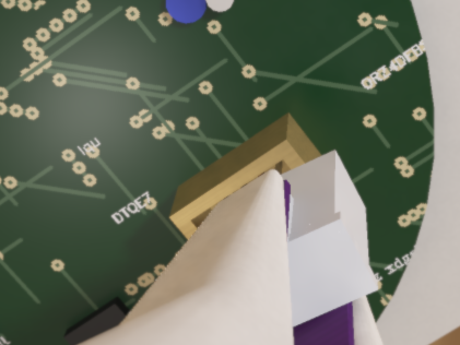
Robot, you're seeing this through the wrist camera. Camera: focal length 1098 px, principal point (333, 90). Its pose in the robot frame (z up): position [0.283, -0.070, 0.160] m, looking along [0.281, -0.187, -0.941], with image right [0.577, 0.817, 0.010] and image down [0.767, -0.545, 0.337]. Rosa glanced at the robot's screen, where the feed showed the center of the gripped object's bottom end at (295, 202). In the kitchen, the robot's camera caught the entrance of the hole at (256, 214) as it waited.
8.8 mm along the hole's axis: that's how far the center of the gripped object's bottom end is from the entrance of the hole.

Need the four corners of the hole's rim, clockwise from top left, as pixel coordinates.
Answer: (190, 220), (283, 159), (322, 208), (230, 268)
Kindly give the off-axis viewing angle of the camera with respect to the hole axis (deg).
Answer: 26
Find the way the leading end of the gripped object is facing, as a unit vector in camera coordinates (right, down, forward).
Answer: [0.00, -0.30, 0.96]
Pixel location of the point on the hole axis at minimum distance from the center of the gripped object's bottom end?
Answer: (252, 245)
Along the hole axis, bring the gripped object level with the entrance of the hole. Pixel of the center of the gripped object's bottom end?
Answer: (297, 173)
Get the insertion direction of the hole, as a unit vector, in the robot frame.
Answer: [0.00, 0.00, -1.00]
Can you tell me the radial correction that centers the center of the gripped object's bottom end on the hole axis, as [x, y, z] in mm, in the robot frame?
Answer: [1.7, -8.0, 0.0]
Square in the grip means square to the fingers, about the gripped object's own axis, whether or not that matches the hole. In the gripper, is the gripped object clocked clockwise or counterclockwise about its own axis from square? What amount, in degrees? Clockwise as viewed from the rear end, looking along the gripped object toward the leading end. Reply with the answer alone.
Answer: 8° clockwise
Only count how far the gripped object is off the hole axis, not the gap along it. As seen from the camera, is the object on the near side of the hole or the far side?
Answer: near
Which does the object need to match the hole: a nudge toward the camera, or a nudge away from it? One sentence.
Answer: It needs a nudge away from the camera.
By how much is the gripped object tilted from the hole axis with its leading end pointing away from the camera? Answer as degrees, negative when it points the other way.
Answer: 2
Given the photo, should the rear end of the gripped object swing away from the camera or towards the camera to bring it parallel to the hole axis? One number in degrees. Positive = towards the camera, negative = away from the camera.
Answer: -2
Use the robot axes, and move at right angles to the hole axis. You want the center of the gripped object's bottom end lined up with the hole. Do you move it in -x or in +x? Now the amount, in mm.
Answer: 1.7 mm +x
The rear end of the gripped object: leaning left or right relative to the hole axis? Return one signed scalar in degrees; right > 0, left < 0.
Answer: -1
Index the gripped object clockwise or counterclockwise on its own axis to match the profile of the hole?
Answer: Counterclockwise
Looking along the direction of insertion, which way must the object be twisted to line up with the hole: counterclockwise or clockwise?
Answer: counterclockwise
